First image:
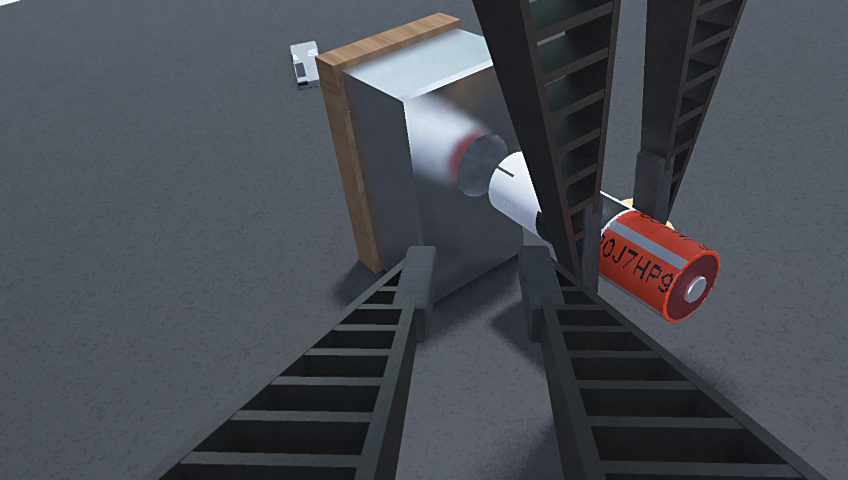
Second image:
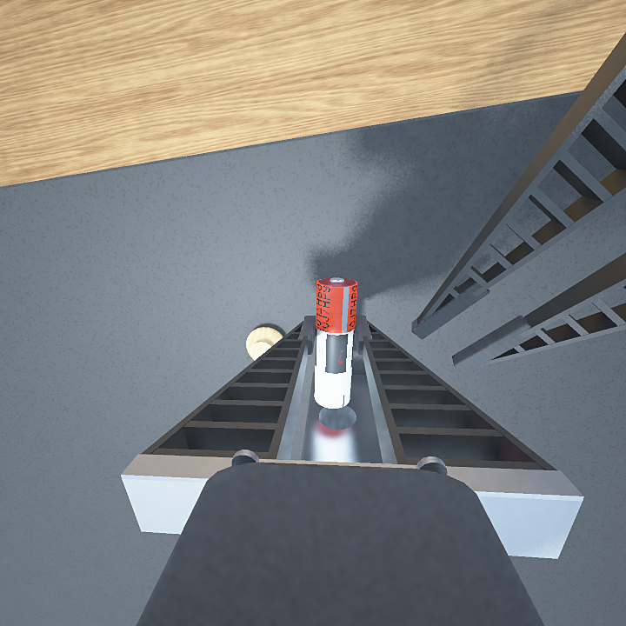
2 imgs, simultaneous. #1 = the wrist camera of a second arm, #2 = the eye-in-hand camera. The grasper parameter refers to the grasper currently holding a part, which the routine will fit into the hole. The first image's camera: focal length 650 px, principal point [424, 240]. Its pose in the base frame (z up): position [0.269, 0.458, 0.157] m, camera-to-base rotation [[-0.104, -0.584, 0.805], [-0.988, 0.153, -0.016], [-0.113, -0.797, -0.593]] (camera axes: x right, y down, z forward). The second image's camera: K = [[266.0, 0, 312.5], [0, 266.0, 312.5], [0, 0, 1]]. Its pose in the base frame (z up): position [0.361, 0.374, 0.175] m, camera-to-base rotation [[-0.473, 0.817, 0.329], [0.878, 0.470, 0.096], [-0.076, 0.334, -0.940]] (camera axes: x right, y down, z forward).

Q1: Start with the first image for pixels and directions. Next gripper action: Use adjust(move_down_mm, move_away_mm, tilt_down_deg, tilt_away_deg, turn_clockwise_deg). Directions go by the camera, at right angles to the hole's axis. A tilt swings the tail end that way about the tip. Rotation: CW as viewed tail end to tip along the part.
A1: adjust(0.2, -4.1, -2, 2, 0)
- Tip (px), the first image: [513, 181]
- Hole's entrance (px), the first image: [483, 165]
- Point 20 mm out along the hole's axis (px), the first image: [524, 188]
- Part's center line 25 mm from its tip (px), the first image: [566, 213]
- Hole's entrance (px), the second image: [337, 415]
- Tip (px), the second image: [332, 397]
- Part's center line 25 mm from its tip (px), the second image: [333, 360]
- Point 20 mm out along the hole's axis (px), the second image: [337, 387]
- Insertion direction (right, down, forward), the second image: [0.03, 0.94, 0.33]
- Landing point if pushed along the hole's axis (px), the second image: [332, 412]
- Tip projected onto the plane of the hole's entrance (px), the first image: [490, 169]

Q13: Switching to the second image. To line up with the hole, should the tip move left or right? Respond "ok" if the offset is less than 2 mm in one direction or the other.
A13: Right

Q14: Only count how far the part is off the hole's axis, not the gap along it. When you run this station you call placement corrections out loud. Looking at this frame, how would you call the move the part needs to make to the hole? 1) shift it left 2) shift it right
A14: 2
